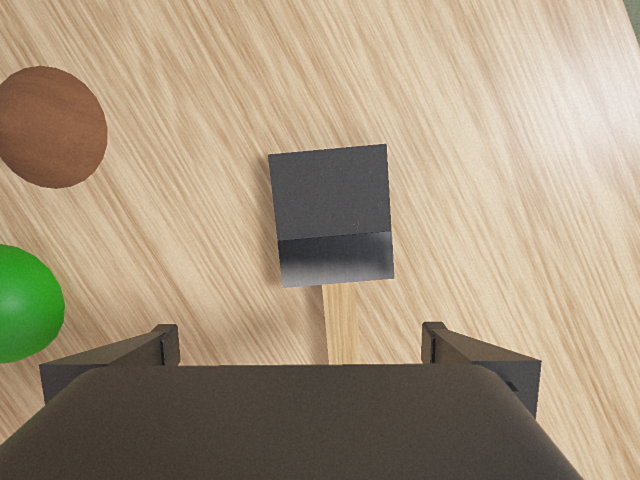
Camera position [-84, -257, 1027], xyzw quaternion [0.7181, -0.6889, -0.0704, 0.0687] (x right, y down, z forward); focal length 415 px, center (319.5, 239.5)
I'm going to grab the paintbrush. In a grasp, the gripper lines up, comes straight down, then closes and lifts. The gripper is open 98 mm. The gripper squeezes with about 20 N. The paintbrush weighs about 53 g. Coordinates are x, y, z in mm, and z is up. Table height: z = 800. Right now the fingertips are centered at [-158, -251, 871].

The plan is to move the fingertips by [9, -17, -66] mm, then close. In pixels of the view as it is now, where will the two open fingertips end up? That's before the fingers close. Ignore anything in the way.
[249, 277] and [425, 275]

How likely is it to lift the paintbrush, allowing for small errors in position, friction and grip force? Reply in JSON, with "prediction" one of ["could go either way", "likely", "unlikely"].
{"prediction": "likely"}

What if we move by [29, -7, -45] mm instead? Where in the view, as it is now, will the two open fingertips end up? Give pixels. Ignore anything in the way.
[222, 249] and [419, 247]

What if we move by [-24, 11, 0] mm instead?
[155, 394] and [390, 393]

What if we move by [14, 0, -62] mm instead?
[217, 269] and [396, 267]

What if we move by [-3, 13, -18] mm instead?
[163, 331] and [381, 329]
